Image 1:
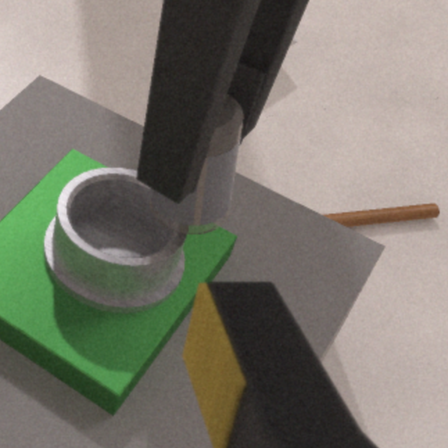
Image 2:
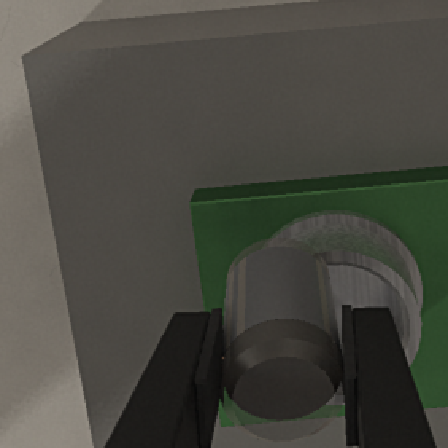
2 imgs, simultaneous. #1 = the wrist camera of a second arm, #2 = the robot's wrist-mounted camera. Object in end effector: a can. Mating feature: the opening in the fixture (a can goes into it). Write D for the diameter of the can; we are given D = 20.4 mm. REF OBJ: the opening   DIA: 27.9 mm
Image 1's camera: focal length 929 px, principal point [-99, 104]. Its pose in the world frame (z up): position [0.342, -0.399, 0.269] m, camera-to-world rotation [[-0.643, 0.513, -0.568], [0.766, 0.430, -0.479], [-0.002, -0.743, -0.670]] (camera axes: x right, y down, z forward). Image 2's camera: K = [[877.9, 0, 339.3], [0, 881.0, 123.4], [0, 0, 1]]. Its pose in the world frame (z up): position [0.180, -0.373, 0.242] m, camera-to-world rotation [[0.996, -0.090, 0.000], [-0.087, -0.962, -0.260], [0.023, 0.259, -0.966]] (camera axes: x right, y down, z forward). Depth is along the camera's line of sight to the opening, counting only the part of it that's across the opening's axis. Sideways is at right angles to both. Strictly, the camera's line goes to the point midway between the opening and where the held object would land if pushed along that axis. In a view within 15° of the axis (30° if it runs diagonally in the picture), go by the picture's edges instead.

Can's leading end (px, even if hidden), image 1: [188, 210]
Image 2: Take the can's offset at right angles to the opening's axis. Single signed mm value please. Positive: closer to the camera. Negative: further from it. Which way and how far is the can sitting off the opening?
12
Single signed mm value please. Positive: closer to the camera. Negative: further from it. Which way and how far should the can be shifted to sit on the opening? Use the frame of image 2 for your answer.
-12
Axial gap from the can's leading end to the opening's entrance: 2 mm
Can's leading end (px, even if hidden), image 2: [278, 278]
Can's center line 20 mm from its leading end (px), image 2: [281, 337]
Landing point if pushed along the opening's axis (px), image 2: [278, 273]
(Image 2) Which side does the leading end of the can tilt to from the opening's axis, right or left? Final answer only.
Left
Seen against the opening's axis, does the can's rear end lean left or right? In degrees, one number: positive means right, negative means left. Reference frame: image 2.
4
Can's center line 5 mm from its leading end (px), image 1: [189, 197]
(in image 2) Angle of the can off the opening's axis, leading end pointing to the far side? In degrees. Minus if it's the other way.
-6
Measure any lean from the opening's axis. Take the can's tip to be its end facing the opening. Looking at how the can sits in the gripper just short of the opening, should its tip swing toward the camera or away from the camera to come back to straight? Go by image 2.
Its tip should swing 6° away from the camera.
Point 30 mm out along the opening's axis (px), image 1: [141, 134]
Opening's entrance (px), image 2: [336, 330]
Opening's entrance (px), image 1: [122, 213]
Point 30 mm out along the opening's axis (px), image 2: [340, 414]
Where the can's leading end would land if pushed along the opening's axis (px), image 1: [186, 215]
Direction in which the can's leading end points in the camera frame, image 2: [-0.09, -0.36, 0.93]
